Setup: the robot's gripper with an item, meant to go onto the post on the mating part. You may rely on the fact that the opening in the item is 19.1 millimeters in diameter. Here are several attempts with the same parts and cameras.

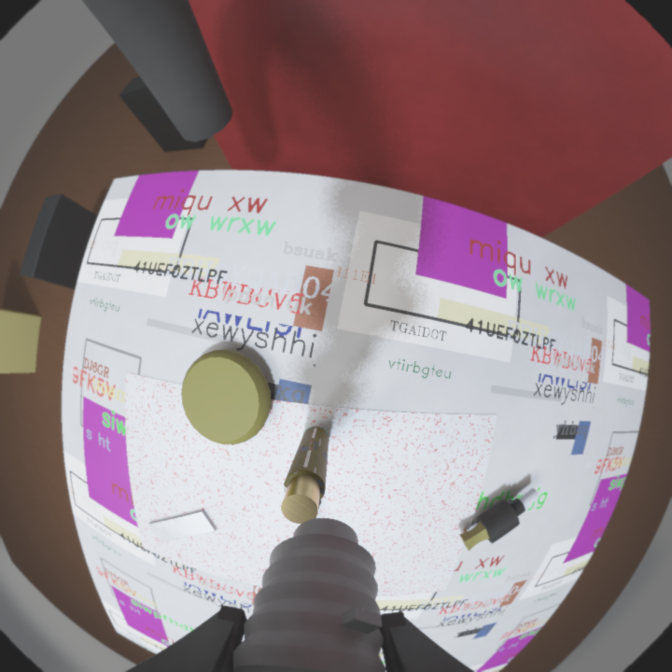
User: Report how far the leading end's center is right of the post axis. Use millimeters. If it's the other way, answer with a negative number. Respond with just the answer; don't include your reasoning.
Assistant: 13.5
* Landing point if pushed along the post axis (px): [327, 512]

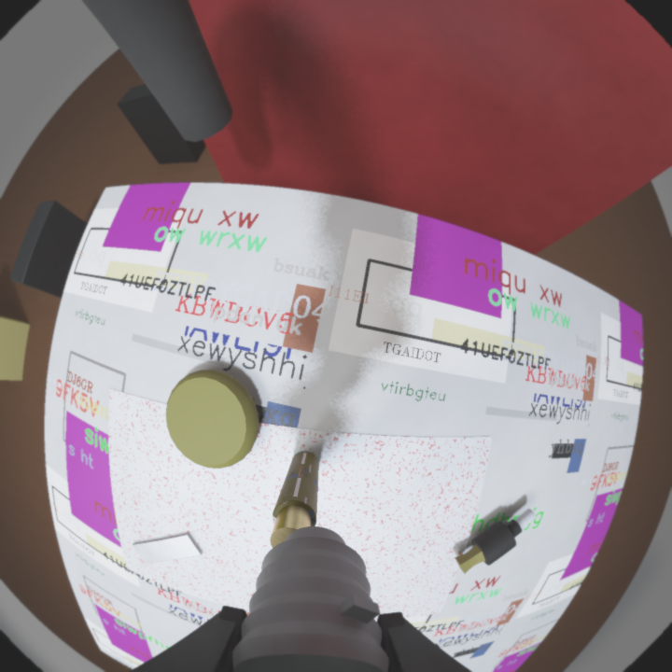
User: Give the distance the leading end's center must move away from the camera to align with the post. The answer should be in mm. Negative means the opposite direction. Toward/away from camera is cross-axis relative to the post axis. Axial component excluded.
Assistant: 4.7
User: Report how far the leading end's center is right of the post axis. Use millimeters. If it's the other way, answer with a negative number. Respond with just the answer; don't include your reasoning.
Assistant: 11.3
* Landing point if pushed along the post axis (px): [315, 538]

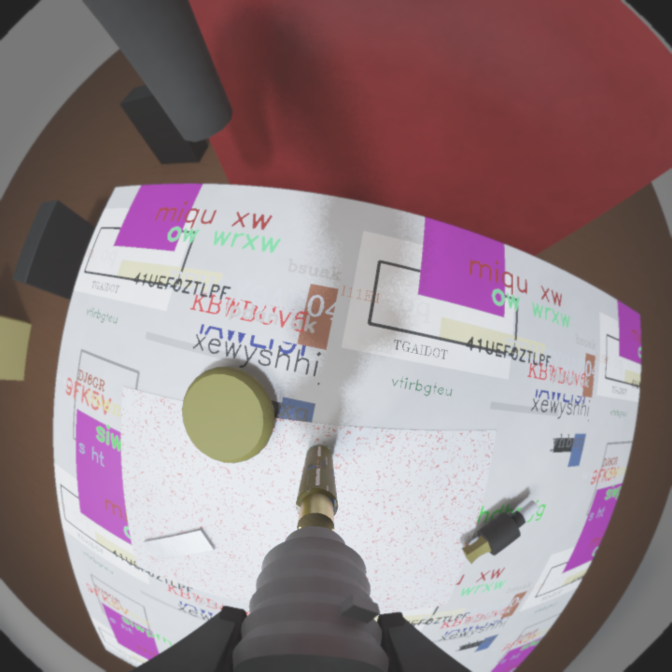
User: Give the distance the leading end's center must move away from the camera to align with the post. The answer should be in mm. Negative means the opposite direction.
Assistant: 0.0
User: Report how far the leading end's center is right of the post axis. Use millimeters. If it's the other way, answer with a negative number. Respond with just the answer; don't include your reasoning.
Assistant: 0.0
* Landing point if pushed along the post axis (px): [315, 528]

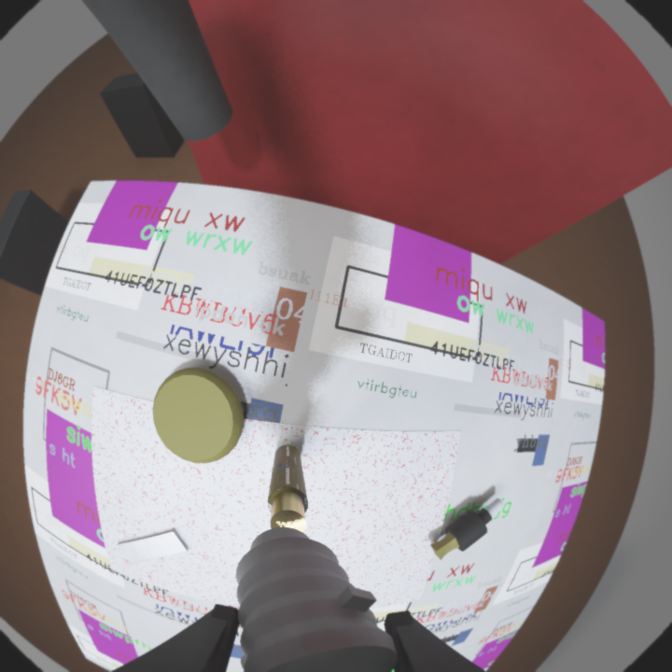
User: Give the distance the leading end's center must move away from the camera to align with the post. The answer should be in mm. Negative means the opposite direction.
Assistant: 1.0
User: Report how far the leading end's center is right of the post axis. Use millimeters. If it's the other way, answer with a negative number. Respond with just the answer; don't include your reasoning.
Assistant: -2.9
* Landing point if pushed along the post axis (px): [282, 522]

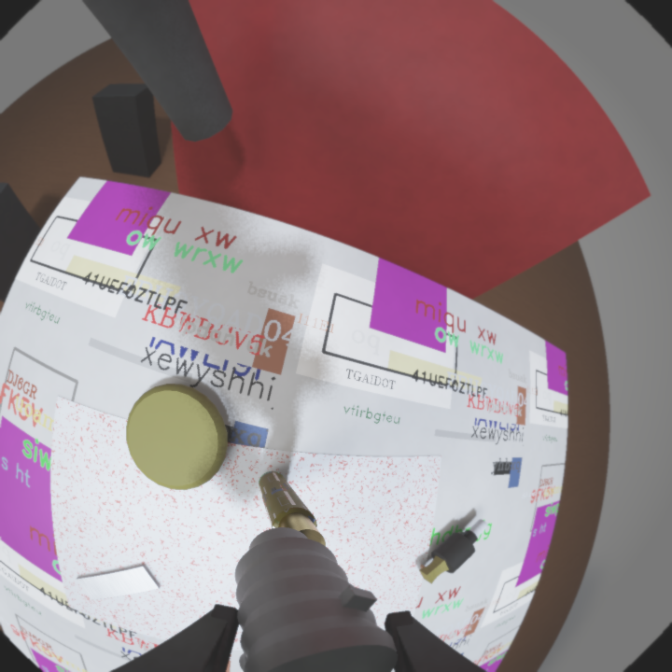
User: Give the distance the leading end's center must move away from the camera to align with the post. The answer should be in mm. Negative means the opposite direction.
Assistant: 5.4
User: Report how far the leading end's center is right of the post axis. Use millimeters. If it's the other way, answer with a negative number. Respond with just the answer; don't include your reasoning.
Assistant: -11.5
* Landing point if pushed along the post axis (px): [278, 546]

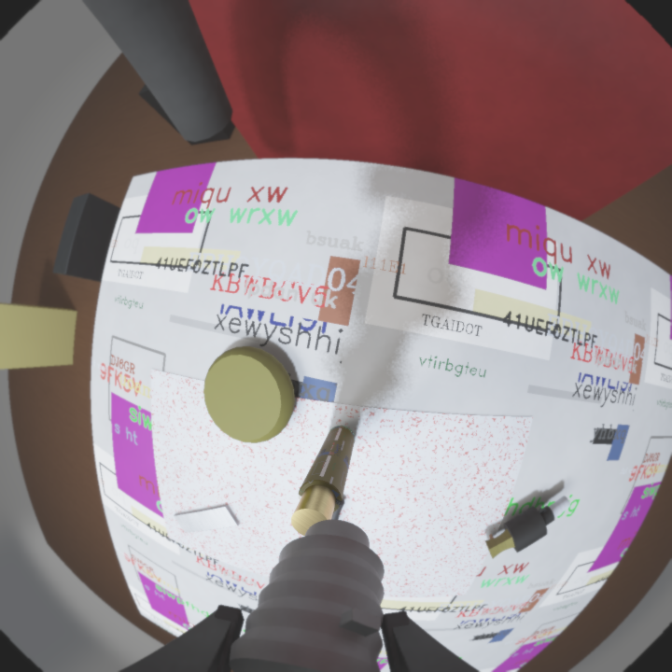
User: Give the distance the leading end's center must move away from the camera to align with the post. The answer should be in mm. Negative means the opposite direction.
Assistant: 5.6
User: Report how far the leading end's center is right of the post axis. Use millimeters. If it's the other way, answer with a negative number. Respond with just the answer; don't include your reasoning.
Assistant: 13.8
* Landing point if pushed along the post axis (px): [341, 523]

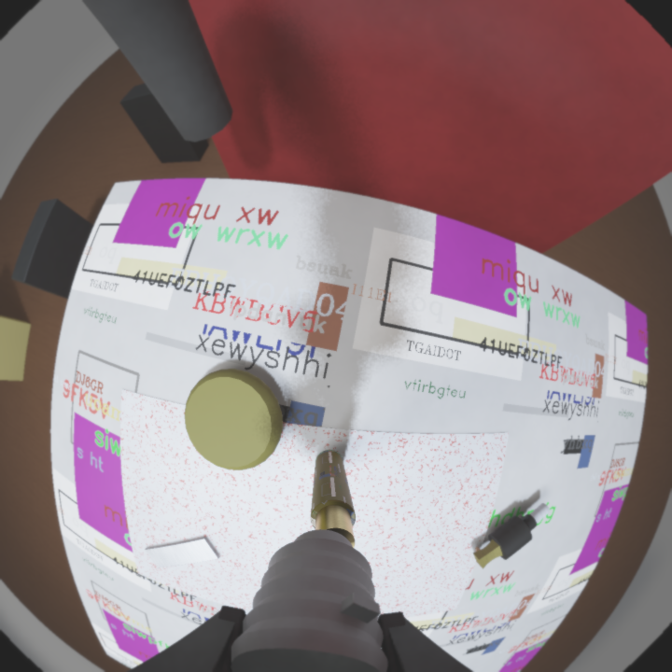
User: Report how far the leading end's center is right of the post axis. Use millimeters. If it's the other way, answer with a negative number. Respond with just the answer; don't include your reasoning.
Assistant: -5.7
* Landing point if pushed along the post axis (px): [322, 543]

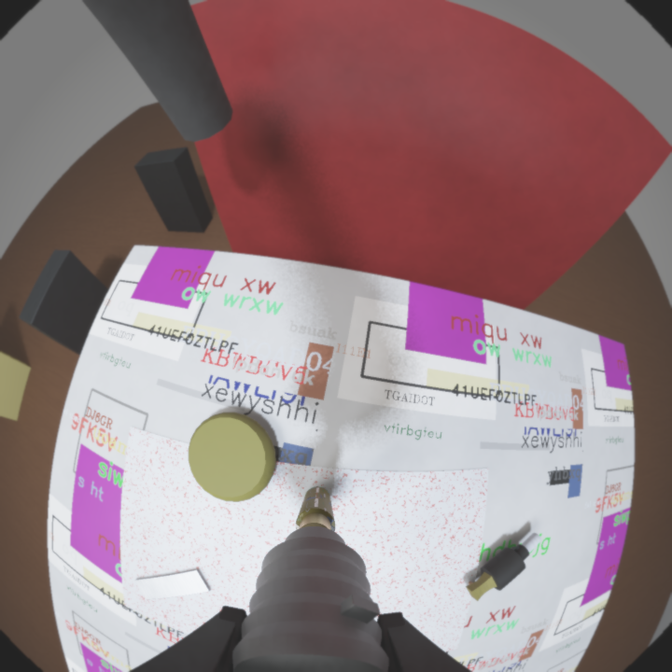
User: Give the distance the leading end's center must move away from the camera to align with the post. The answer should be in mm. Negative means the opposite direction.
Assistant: 3.3
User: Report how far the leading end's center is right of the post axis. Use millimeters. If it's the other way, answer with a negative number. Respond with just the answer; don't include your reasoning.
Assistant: 0.6
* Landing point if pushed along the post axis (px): [315, 532]
